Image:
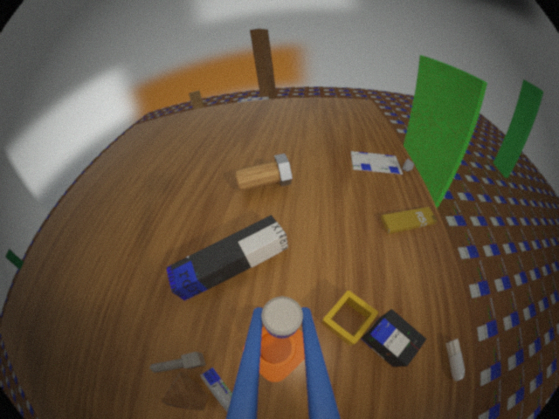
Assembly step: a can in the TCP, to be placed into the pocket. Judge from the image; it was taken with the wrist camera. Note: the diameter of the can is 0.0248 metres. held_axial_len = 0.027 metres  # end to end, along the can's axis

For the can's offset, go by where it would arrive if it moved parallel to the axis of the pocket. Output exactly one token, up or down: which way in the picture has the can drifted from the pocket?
up
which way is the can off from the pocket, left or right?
right
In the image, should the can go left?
Yes
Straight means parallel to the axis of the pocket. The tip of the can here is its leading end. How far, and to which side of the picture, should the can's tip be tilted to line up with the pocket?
6° to the right
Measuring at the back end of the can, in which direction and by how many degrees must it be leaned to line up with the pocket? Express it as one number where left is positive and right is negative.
+6°
